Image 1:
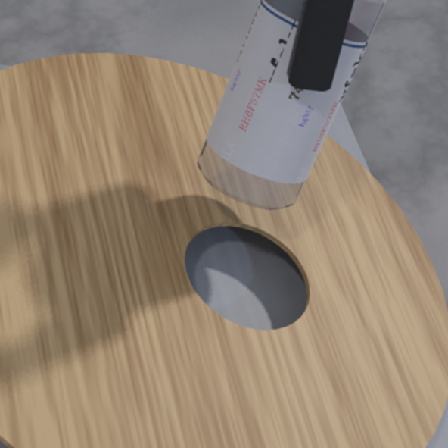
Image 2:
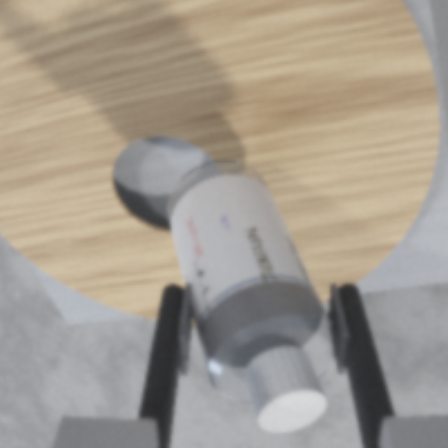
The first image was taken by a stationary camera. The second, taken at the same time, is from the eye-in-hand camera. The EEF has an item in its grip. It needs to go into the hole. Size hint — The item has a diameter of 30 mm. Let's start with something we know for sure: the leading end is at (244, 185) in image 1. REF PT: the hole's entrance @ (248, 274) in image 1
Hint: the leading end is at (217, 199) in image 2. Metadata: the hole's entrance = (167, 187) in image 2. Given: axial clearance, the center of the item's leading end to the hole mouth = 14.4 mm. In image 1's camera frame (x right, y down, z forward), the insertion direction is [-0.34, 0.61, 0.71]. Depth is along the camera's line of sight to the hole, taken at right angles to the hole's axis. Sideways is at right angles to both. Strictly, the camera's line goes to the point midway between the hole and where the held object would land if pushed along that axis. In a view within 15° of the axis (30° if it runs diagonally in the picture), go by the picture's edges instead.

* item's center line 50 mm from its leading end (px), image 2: (261, 325)
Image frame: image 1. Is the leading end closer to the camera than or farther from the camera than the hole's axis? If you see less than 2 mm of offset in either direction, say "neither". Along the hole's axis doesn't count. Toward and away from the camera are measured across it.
farther
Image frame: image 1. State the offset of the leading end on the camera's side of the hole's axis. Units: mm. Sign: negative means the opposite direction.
-15
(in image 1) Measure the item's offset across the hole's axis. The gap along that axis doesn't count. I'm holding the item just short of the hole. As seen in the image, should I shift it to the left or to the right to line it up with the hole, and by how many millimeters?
To the right, 13 mm
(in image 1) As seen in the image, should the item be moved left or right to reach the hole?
Right
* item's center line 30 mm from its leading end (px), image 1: (285, 89)
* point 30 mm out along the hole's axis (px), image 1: (291, 204)
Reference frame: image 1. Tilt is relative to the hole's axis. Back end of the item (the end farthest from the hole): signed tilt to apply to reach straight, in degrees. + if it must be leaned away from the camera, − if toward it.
-20°
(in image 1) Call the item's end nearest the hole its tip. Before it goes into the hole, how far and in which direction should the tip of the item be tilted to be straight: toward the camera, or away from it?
20° away from the camera
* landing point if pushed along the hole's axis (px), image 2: (224, 172)
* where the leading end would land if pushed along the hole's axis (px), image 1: (225, 218)
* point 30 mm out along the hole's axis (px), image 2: (144, 247)
